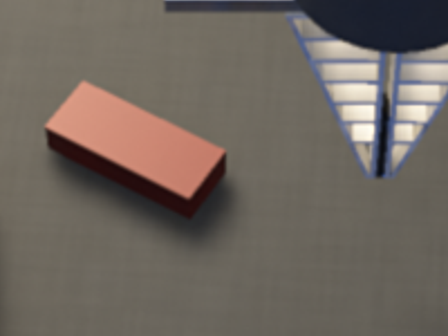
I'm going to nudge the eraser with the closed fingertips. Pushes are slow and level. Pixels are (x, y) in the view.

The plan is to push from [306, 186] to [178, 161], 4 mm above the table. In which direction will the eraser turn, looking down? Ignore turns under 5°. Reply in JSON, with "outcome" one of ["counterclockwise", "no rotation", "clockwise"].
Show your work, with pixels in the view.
In the view, it goes mostly left.
The center of mass is at [135, 149]. Projected to the push's height, it's at [136, 153].
The push's line passes through the center of mass.
Pushing left, through the center of mass, slides it with almost no turn.
Answer: {"outcome": "no rotation"}
